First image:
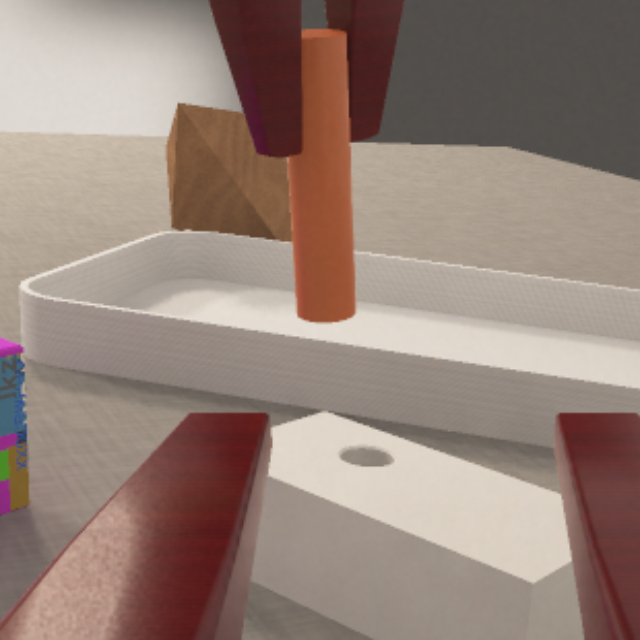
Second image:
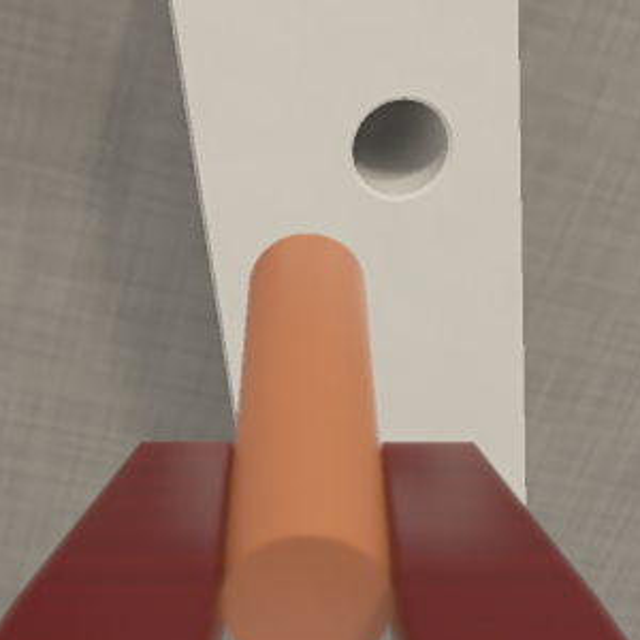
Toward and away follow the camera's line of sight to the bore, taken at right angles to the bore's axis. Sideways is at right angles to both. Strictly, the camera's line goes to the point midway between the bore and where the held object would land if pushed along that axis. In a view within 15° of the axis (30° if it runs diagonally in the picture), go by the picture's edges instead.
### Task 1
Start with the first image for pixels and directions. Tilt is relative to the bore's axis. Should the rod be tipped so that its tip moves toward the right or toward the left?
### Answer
Its tip should move toward the left.

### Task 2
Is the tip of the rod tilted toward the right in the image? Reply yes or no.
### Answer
yes

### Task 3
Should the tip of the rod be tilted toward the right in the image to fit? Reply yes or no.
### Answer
no

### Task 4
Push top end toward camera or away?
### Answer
away

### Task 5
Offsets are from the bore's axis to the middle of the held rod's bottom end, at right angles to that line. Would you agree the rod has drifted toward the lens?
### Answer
Yes

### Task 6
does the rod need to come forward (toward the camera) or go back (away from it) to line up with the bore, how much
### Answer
back, 13 mm

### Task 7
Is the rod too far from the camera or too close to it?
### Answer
Too close to the camera, by 13 mm.

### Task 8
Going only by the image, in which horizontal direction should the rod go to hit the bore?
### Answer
Rightward

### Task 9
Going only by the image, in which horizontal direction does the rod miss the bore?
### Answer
Leftward

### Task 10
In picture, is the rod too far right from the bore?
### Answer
No
